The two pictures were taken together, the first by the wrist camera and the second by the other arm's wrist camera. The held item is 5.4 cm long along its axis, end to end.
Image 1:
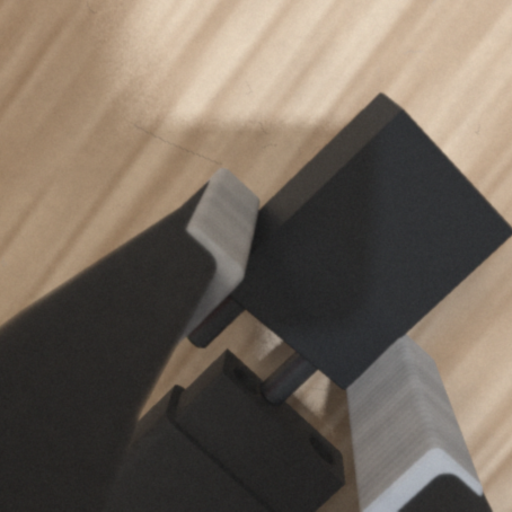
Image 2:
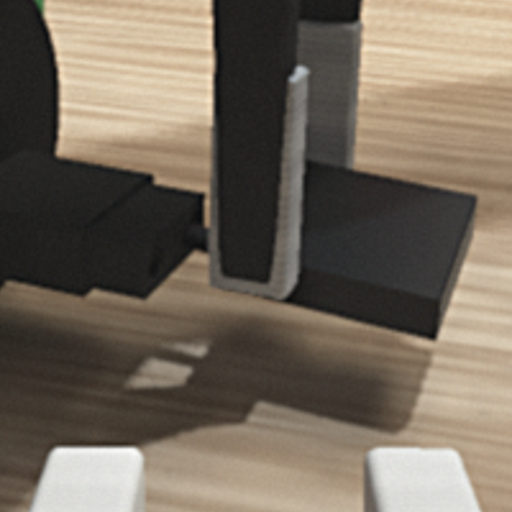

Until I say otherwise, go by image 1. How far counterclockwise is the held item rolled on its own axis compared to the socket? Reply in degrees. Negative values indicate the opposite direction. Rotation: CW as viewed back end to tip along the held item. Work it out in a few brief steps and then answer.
Across its tip, its midline runs from x=182, y=331 to x=276, y=404
Matched to the socket, that would run from x=182, y=322 to x=278, y=414
So it's rolled about 17° counterclockwise
Final answer: 17

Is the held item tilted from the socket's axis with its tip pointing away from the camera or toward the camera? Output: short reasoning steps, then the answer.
If it were straight, the held item would be seen about 71° from end-on
It's seen about 73° from end-on
Its back end leans 73 - 71 = 2° away from the camera, so its tip points toward the camera
Final answer: Toward

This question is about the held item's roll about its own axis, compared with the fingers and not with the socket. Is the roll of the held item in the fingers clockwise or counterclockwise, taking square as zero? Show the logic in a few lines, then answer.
Across its tip, its midline runs from x=182, y=331 to x=276, y=404
Square in the fingers, that would run from x=182, y=322 to x=278, y=414
So it's rolled about 17° counterclockwise
Final answer: Counterclockwise

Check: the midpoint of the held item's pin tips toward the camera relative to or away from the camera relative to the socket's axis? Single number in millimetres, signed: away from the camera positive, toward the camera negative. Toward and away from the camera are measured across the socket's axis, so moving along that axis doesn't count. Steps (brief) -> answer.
Image 1: tip at x=231, y=369, socket at x=284, y=414
Image 2: tip at x=204, y=207, socket at x=176, y=243
Let g be the gap along the axis, d the offset away from image 1's camera, and s the offset downward in image 1
s ≈ -12.8 mm
In image 1 it looks -1.9 mm out along the axis: 0.95 g + 0.32 d + 0.01 s = -1.9
In image 2 it looks -8.7 mm across the axis (down is positive): 0.99 d + 0.16 s = -8.7
Solving: g = 0.4 mm, d = -6.7 mm
Final answer: -6.7
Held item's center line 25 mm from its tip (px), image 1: x=329, y=275
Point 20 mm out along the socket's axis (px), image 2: x=270, y=262
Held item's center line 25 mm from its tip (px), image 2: x=317, y=233
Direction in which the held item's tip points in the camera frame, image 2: [-0.93, -0.19, 0.32]
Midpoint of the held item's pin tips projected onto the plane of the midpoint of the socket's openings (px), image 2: x=202, y=206
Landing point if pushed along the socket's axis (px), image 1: x=229, y=371

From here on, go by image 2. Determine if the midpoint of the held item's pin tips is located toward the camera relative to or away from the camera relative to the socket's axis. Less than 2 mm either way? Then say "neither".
Away

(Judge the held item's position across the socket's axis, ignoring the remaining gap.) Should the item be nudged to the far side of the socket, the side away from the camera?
No
